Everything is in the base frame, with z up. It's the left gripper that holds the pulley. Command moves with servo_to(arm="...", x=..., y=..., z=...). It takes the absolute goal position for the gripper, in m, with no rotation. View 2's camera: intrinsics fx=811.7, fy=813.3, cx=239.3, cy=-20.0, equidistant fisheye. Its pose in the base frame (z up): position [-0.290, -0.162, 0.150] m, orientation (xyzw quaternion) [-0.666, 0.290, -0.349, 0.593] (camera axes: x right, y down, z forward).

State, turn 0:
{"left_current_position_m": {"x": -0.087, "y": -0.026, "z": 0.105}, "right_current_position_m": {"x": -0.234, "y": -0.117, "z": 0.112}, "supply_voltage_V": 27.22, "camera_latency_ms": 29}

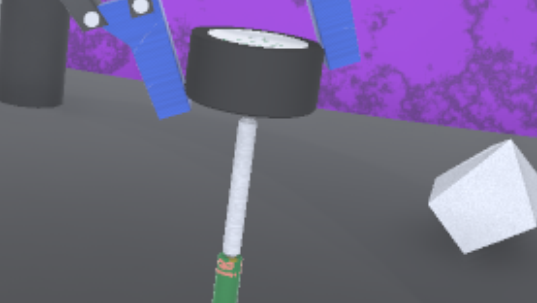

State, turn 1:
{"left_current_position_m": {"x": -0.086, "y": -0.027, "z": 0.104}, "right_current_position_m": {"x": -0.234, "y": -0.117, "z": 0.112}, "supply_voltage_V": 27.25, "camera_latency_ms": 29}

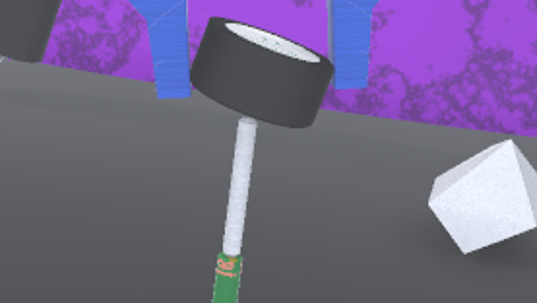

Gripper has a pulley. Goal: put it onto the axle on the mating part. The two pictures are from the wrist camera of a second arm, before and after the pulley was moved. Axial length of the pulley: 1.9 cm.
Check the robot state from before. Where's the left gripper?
{"x": -0.086, "y": -0.027, "z": 0.104}
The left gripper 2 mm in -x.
servo_to(arm="left", x=-0.088, y=-0.027, z=0.104)
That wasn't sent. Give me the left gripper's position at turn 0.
{"x": -0.087, "y": -0.026, "z": 0.105}
